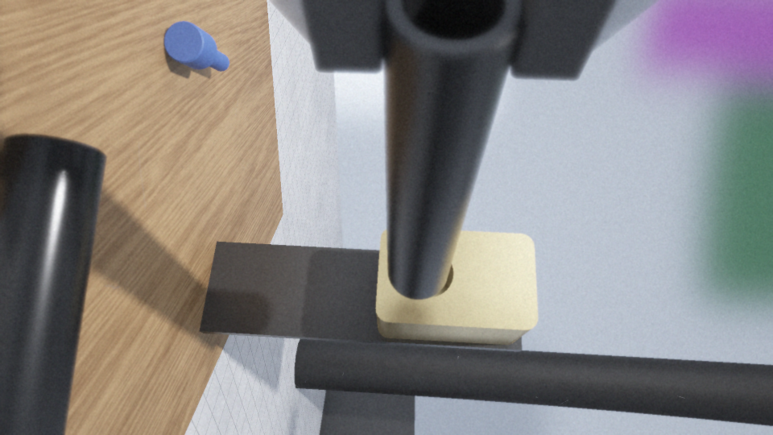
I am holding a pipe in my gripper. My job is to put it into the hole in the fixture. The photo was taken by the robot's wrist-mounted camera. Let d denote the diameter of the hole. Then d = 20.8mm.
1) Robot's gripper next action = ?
Tilt the pipe's back end 3° toward the camera, pivoting on its tip. Shift the pipe 4 mm right and 12 mm away from the camera. Then push it straight in.
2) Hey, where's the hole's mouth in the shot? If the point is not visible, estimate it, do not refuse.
(427, 272)
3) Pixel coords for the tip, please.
(417, 270)
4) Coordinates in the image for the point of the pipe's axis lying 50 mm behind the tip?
(426, 201)
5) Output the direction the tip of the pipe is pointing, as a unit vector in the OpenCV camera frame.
[0.01, 0.43, 0.90]
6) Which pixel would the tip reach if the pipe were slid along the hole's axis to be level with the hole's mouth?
(412, 298)
